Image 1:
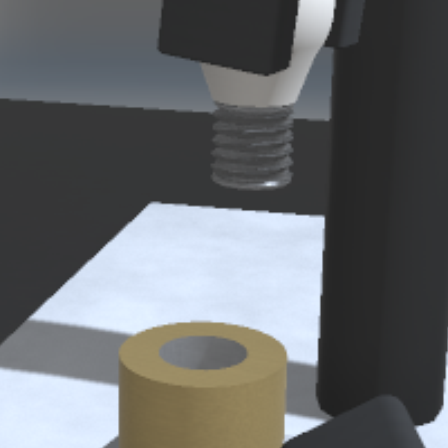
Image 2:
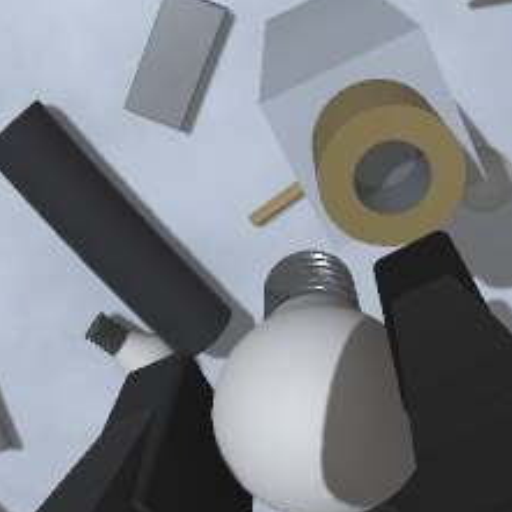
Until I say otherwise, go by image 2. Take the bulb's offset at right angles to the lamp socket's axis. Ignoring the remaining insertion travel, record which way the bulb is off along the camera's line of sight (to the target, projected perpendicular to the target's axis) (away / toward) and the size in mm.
Away, 4.1 mm

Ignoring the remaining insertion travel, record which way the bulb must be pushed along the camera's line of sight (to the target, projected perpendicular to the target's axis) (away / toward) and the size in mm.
Toward, 4.1 mm

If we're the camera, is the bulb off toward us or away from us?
away from us

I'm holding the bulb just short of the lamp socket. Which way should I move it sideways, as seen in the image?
Right.
